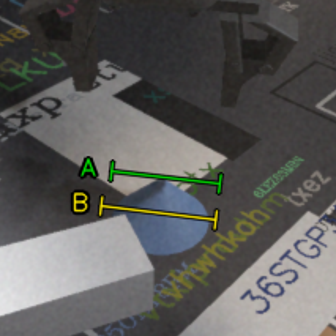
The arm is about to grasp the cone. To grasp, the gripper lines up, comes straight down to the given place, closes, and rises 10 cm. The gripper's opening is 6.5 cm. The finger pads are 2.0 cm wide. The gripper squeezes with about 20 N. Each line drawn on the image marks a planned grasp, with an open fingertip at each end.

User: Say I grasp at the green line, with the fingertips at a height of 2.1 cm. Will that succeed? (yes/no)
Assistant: no
